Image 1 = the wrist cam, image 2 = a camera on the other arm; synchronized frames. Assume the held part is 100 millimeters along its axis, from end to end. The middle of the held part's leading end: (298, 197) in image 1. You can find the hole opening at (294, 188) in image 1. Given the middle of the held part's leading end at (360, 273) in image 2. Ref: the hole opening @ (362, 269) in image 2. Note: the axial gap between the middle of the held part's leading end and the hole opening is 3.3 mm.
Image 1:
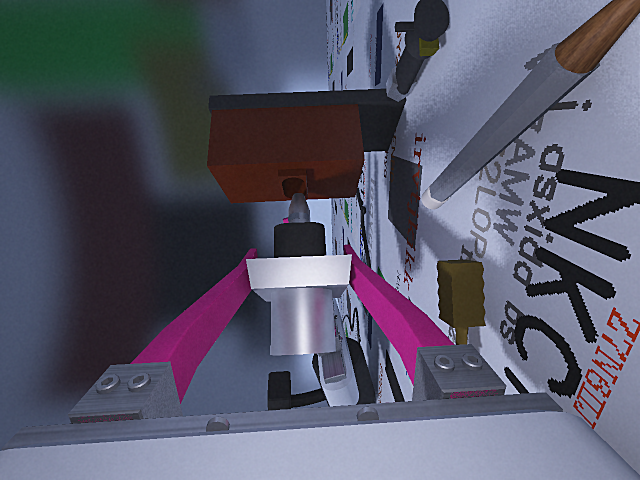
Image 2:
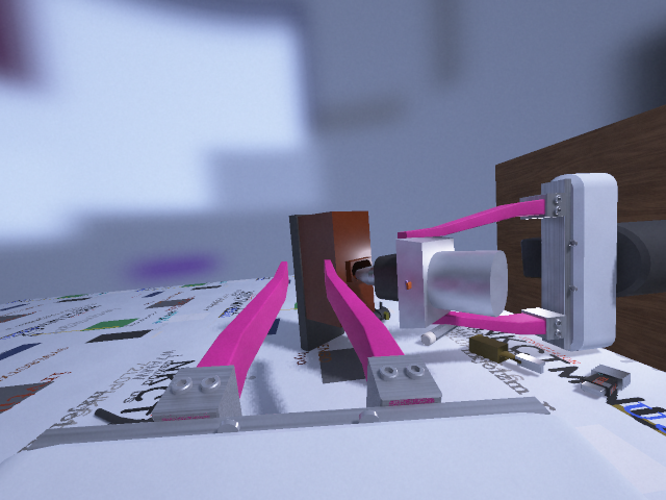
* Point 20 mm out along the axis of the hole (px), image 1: (295, 216)
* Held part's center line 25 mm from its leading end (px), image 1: (299, 231)
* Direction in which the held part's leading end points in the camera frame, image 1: [-0.05, -0.94, 0.33]
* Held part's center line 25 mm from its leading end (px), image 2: (386, 275)
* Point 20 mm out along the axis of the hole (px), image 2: (381, 270)
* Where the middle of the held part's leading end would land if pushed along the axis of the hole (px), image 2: (357, 273)
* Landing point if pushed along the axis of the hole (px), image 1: (298, 193)

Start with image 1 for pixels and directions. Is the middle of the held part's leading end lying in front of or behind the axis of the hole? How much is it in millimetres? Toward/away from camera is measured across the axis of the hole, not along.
6.7 mm behind

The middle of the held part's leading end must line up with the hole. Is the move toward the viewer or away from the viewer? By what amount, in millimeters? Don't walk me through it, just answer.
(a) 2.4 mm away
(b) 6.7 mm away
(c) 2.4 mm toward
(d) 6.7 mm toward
d

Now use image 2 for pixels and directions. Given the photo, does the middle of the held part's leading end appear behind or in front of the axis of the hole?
In front

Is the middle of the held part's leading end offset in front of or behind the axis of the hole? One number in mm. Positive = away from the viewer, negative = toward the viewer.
-6.3
